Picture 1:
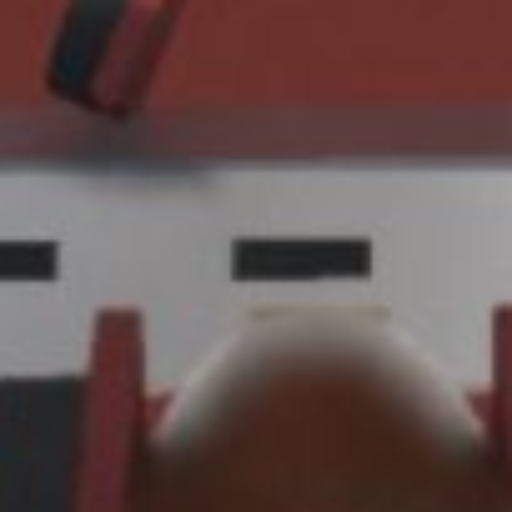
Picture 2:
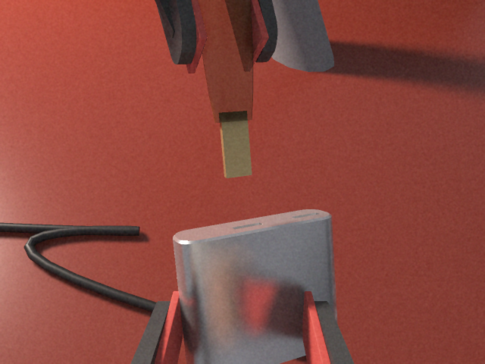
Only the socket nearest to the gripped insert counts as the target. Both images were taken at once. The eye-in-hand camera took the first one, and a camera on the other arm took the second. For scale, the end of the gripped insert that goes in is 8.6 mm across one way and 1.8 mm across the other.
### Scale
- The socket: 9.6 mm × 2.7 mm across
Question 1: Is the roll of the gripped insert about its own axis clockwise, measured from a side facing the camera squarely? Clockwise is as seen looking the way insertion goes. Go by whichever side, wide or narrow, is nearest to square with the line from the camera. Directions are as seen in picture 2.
no
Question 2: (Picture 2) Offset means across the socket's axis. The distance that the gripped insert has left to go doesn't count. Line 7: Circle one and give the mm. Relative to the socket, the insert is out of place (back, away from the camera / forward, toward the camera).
Back, away from the camera, 1.0 mm
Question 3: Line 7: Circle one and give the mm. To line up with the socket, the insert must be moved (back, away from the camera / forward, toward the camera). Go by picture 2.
Forward, toward the camera, 1.0 mm
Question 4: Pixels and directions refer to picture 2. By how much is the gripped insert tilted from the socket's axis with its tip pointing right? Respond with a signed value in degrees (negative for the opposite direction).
0.0
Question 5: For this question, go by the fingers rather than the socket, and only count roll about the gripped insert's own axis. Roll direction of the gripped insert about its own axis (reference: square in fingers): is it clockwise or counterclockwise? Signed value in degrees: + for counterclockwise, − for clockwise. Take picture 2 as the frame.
0.0
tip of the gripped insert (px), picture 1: (317, 320)
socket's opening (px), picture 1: (302, 259)
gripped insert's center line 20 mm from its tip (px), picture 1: (318, 379)
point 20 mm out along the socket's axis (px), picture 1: (300, 306)
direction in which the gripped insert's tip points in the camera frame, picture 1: [-0.01, 0.10, 0.99]
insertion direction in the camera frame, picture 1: [-0.01, 0.10, 0.99]
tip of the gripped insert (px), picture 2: (238, 176)
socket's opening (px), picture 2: (247, 225)
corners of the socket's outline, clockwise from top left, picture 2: (231, 227), (259, 222), (262, 224), (234, 229)
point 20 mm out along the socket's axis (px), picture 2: (242, 163)
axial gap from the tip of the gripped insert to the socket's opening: 15.8 mm
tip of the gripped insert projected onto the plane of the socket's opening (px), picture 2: (242, 225)
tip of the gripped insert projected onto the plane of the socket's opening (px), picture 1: (317, 281)
